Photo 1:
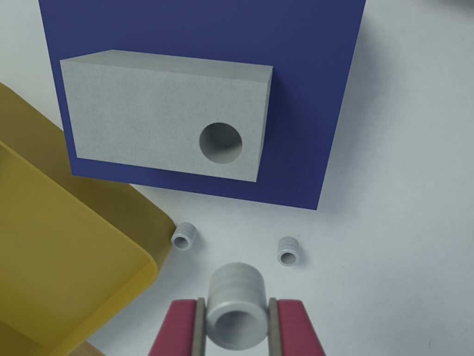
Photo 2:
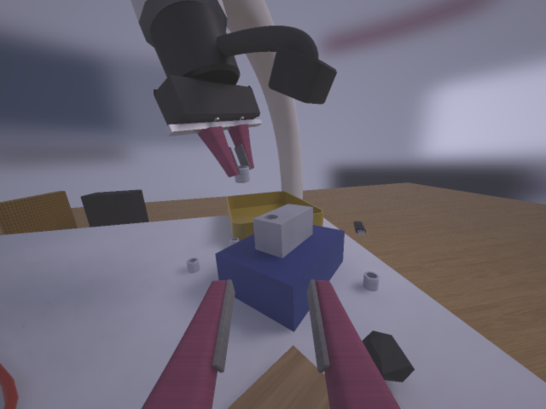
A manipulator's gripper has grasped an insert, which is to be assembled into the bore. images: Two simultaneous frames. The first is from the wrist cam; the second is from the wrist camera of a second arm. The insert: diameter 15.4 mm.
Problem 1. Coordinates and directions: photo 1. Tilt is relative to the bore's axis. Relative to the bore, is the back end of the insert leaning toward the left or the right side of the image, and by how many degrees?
Toward the right side, 6 degrees
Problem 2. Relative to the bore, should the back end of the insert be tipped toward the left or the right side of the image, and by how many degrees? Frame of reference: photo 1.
Toward the left side, 6 degrees
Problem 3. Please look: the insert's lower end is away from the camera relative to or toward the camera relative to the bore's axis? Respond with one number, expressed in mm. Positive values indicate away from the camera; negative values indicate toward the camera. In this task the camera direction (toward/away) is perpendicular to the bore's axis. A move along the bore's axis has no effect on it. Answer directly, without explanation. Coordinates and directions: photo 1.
+22
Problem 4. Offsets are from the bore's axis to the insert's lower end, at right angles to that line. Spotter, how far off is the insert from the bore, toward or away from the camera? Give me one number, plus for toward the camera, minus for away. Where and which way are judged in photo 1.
-22 mm
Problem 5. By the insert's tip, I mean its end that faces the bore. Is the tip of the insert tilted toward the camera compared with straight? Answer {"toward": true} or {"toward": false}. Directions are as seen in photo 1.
{"toward": false}
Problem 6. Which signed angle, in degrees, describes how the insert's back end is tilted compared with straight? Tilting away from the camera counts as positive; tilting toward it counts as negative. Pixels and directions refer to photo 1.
-9°
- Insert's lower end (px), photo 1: (236, 285)
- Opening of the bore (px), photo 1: (220, 143)
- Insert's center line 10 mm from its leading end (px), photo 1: (236, 312)
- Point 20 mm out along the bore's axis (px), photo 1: (207, 167)
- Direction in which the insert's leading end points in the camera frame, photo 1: [0.00, -0.36, 0.93]
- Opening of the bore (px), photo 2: (271, 216)
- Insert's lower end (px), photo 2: (242, 180)
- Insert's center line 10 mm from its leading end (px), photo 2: (241, 171)
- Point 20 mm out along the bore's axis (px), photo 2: (270, 199)
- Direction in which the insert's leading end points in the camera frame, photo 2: [0.03, 0.90, 0.43]
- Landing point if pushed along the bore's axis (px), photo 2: (245, 217)
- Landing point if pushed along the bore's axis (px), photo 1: (251, 207)
